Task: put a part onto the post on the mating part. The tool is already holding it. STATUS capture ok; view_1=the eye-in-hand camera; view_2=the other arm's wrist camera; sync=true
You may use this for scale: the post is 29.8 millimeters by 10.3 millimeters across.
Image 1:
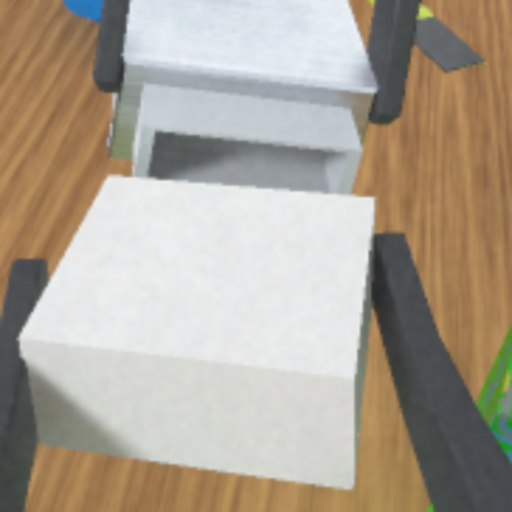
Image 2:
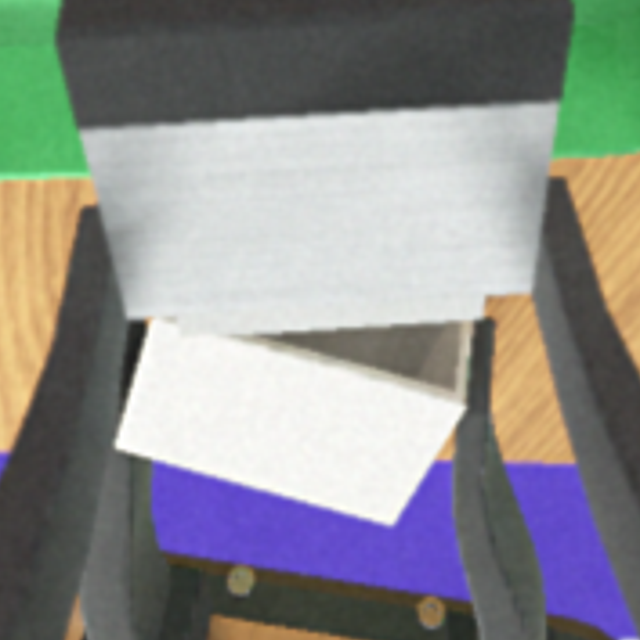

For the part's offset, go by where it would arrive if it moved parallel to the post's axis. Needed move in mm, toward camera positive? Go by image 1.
2.6 mm

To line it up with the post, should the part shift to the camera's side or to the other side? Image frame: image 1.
the camera's side

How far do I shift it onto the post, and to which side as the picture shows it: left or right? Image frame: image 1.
1.7 mm to the right

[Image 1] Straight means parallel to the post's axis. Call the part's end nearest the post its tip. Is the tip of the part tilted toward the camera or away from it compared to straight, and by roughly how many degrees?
Away from the camera, 4°

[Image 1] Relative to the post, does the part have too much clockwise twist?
No.

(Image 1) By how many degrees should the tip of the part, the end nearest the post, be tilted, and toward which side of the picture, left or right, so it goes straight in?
14° to the left
